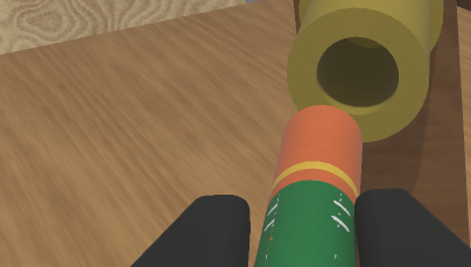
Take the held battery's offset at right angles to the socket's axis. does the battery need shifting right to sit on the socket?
yes
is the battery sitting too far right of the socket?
no
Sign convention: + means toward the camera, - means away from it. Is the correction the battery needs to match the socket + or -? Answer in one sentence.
The correction is +.
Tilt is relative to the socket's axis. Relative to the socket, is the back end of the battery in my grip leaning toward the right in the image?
Yes
